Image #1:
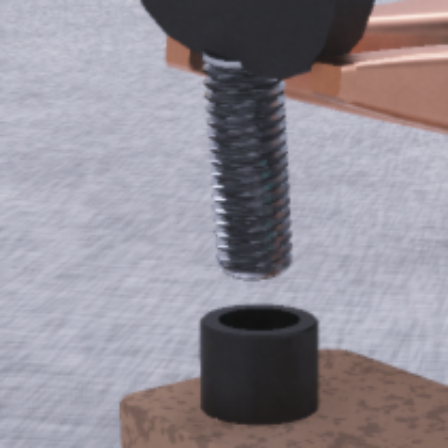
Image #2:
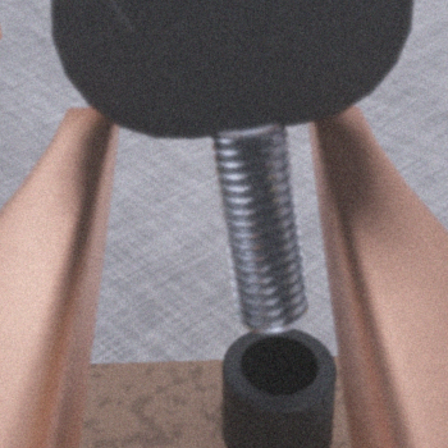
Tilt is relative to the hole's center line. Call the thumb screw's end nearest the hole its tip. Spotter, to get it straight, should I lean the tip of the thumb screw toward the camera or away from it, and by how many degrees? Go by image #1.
Toward the camera, 11.2°
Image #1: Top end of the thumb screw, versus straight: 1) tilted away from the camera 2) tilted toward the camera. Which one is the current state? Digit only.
2
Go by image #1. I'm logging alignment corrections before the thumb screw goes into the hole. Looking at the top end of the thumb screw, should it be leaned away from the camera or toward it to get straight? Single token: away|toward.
away
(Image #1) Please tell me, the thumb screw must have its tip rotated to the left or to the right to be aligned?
To the left.
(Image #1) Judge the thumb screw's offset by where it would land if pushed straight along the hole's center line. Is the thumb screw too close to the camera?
Yes.
